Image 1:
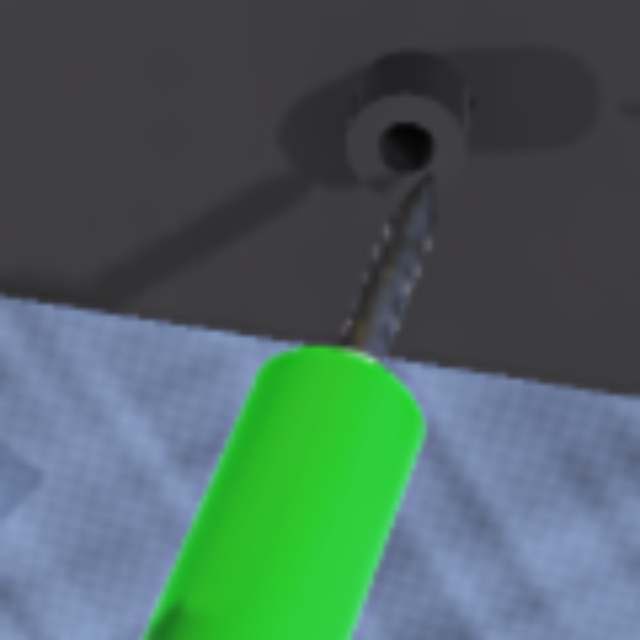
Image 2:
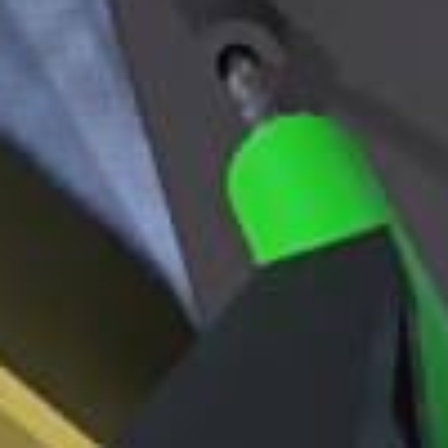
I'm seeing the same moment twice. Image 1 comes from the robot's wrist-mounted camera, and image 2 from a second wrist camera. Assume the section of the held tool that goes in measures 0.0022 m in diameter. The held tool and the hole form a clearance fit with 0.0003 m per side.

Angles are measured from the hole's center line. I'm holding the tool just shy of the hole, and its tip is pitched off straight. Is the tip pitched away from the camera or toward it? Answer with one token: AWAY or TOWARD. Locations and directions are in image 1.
TOWARD
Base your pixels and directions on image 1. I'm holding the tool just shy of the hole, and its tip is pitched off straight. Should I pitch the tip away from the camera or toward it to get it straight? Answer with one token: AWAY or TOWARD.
AWAY
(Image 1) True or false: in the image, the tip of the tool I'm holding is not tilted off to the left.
True
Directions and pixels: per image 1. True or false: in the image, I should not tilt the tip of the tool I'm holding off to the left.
False
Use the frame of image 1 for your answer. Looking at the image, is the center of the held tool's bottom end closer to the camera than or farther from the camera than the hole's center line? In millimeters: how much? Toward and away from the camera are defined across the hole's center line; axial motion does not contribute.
0.4 mm farther
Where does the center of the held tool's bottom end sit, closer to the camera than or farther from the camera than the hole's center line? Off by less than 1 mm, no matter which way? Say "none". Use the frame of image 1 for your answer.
none
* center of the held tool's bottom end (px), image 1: (432, 174)
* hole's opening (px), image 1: (406, 147)
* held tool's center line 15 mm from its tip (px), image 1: (343, 398)
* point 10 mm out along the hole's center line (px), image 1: (394, 251)
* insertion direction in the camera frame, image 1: [0.08, -0.42, 0.90]
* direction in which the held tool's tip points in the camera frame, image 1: [0.29, -0.61, 0.73]
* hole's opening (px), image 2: (238, 65)
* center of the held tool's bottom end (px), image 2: (234, 53)
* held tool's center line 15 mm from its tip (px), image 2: (292, 170)
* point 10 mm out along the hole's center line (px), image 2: (223, 125)
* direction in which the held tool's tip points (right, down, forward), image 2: [-0.25, -0.66, 0.71]
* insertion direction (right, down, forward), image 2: [0.06, -0.59, 0.80]
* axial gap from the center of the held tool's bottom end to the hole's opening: 1.7 mm
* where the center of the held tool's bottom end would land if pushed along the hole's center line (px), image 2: (237, 43)
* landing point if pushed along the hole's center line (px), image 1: (433, 157)
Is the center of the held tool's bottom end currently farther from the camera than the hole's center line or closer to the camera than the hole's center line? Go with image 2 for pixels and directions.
closer
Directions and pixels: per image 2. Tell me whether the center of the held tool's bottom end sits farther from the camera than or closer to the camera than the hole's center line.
closer
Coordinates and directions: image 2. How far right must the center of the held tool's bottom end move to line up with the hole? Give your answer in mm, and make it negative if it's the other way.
+0.4
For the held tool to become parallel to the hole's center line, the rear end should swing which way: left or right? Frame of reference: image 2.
left
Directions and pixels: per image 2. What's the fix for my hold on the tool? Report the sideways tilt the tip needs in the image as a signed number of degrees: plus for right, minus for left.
19°
